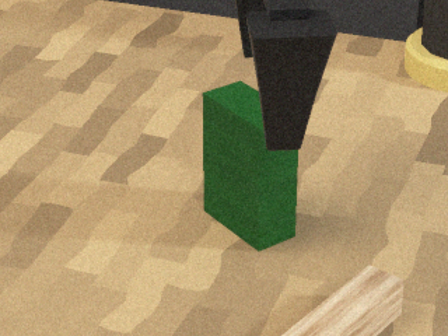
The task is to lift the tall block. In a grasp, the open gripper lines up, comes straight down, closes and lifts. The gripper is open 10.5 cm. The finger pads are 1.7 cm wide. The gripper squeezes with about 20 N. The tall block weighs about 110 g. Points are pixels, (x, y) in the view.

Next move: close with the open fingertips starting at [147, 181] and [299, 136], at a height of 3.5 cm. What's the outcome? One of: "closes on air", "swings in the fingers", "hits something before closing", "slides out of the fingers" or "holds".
holds
